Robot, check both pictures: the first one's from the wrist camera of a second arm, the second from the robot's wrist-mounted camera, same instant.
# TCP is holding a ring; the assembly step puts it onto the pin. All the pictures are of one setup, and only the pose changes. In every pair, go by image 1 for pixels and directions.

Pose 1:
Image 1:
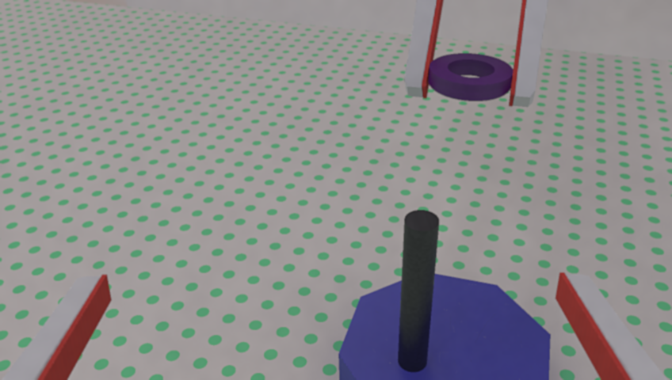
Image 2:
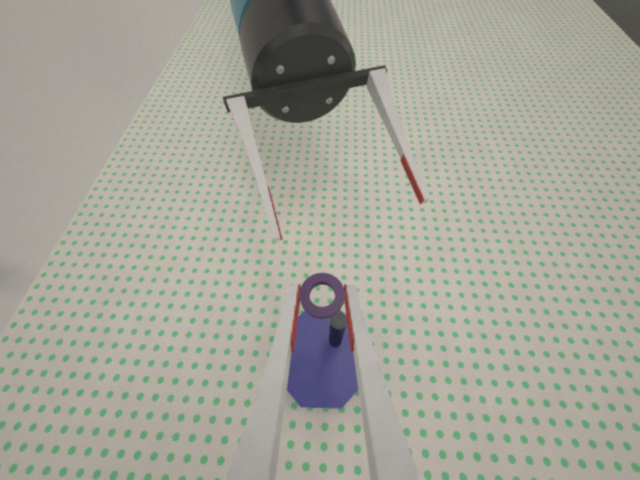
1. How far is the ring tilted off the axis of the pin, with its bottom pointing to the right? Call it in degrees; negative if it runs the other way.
-1

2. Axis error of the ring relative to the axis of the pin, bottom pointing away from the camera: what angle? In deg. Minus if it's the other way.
-2

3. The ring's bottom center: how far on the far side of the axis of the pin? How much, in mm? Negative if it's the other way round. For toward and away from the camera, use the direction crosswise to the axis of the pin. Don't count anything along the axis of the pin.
-0.2

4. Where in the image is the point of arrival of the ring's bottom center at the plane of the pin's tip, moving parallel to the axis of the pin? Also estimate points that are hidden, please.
(454, 223)

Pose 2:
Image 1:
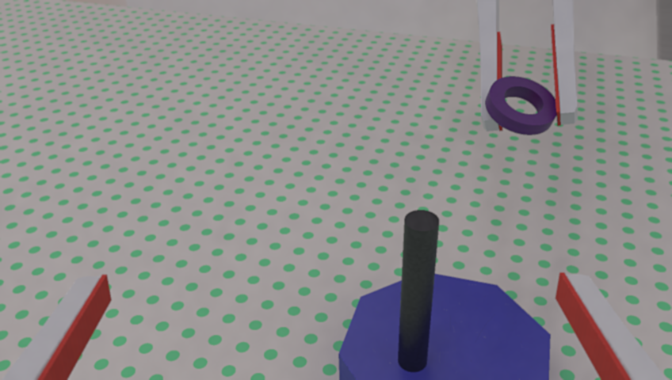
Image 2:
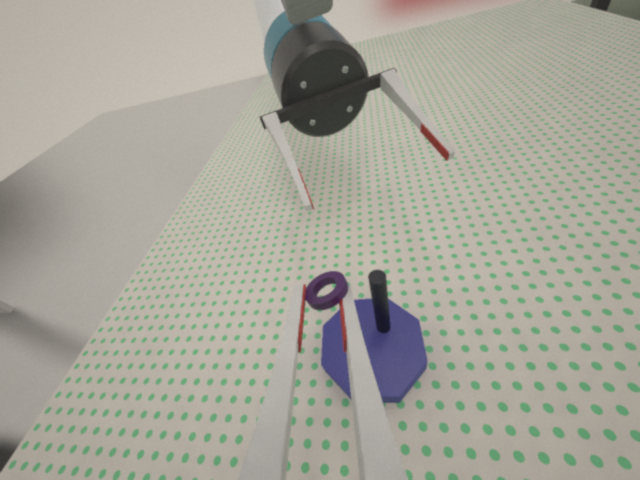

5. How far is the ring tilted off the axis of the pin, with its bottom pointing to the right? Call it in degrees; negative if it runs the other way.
-13

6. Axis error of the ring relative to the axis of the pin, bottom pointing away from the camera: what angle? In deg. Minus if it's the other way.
+13

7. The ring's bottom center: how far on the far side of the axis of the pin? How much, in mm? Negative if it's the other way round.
+22.5

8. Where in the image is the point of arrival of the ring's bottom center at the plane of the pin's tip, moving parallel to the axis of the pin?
(506, 183)

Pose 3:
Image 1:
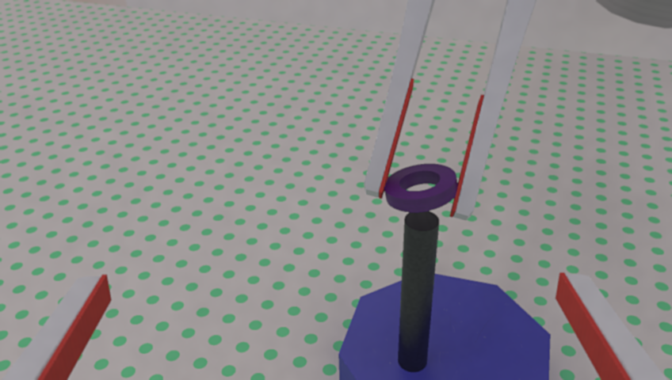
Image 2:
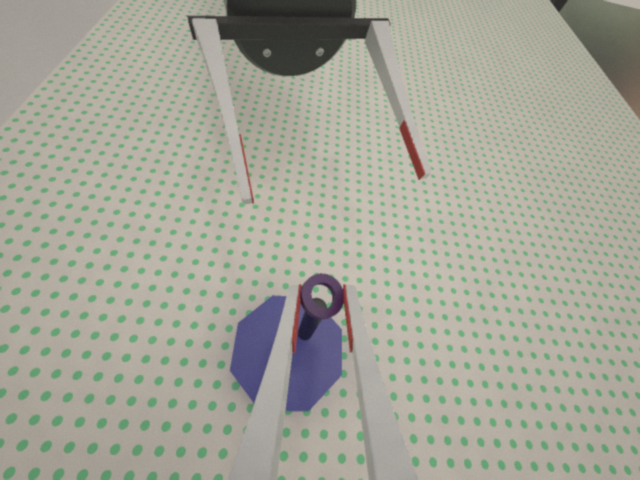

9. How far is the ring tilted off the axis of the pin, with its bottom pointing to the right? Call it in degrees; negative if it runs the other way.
+12

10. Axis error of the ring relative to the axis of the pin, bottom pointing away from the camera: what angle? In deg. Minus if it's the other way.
-5

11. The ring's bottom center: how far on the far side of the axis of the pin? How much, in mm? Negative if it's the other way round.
-1.8

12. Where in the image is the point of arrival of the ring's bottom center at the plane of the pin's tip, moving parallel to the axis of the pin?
(419, 224)

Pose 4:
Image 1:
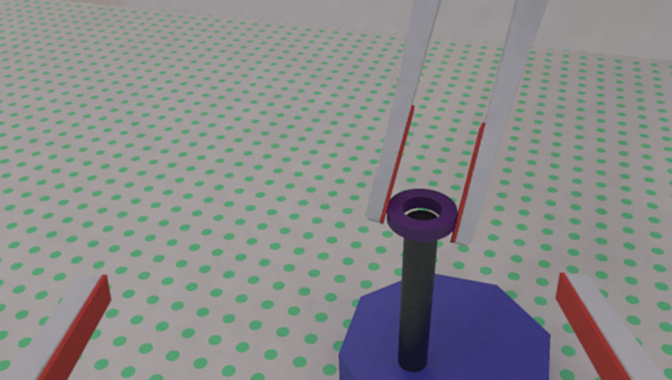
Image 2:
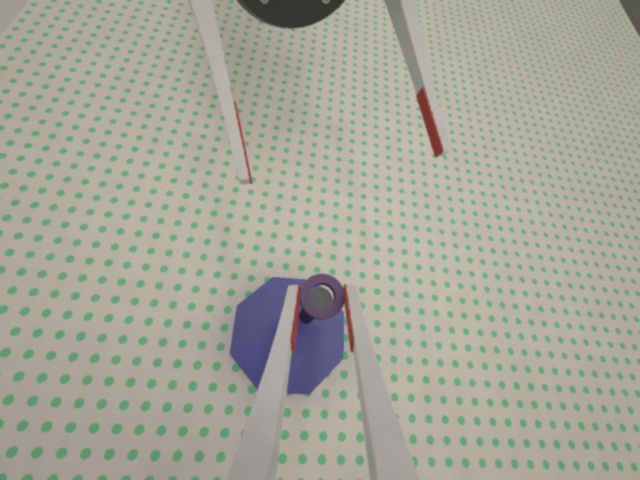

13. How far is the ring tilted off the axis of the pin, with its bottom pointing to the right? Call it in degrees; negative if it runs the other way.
0

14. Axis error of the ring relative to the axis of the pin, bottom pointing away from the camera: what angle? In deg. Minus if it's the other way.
0

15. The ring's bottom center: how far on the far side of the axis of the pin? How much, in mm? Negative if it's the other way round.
-0.3

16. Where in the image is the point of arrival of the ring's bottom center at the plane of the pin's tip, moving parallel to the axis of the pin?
(421, 220)
